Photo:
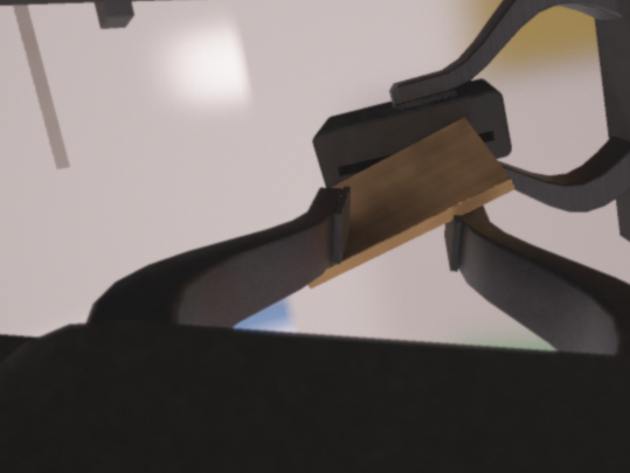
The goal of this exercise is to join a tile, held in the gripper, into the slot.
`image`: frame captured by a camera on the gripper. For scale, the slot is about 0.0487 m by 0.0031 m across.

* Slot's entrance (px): [414, 154]
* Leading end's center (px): [394, 158]
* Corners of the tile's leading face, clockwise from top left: [324, 190], [464, 116], [468, 125], [329, 198]
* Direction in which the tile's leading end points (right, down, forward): [0.02, -0.37, 0.93]
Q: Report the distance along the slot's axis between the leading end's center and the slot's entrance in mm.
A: Unclear when looking along the axis: roughly 0 to 8 mm. A side view would settle it.
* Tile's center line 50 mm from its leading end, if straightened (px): [389, 219]
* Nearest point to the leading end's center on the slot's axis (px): [414, 154]
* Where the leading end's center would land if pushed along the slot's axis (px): [394, 157]
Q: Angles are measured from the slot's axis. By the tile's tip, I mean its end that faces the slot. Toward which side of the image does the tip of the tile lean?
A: Left
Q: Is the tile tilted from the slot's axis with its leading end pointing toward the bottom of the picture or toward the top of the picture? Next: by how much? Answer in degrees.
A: Up, 2 degrees
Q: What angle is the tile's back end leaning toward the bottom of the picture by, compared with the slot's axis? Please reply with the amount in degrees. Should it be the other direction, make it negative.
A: +2
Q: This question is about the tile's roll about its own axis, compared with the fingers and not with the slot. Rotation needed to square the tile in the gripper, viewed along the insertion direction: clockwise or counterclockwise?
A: Clockwise
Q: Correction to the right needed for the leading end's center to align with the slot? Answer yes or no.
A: Yes
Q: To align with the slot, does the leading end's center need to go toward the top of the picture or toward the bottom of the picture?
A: Up
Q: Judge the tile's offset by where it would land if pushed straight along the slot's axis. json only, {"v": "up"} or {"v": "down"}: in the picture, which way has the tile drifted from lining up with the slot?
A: {"v": "down"}
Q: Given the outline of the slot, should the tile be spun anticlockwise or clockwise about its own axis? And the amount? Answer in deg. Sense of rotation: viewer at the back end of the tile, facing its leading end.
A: Clockwise, 14 degrees
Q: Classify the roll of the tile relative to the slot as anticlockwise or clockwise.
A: Anticlockwise
